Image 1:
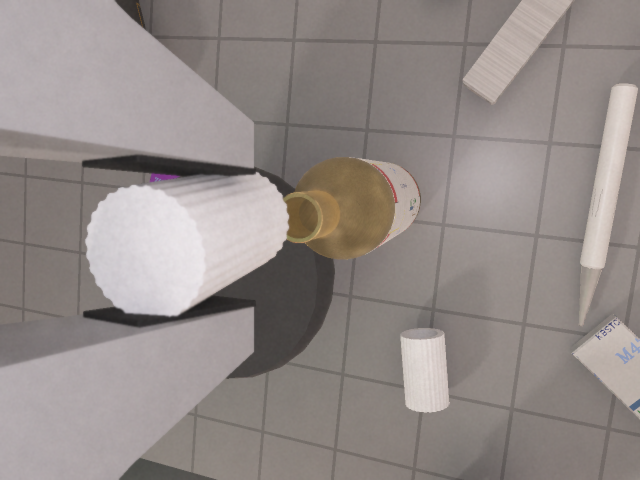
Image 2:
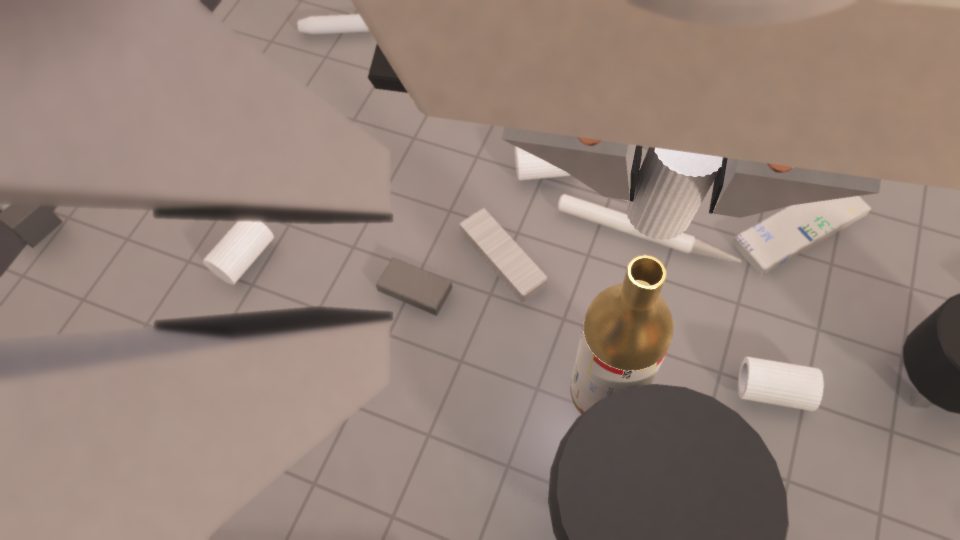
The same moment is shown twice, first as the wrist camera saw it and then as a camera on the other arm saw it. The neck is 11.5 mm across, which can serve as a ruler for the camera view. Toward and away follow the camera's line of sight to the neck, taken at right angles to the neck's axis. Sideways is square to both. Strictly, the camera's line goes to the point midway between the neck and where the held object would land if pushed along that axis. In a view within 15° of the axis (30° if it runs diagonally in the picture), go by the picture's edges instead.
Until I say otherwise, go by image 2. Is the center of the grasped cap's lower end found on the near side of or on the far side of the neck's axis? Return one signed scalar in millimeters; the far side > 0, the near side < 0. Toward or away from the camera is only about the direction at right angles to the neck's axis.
0.5
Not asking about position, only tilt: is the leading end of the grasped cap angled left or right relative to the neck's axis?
Left
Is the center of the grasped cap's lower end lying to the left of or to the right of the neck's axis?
Left
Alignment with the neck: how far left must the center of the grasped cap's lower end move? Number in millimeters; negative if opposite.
-2.1
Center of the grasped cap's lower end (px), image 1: (242, 218)
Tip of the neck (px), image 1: (298, 217)
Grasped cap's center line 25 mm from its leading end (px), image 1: (158, 248)
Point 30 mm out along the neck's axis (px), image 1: (239, 230)
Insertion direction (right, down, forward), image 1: [0.30, -0.10, 0.95]
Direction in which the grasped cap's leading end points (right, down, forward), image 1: [0.30, -0.18, 0.94]
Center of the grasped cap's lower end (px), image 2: (658, 211)
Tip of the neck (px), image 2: (646, 271)
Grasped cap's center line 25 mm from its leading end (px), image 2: (685, 154)
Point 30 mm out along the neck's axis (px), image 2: (665, 216)
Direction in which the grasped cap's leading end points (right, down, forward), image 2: [-0.05, 0.47, 0.88]
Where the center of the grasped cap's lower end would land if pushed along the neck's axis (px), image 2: (640, 268)
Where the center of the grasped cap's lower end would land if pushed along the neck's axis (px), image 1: (301, 208)
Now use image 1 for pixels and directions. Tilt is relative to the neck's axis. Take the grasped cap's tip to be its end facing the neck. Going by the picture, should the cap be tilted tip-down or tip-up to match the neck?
tip-down
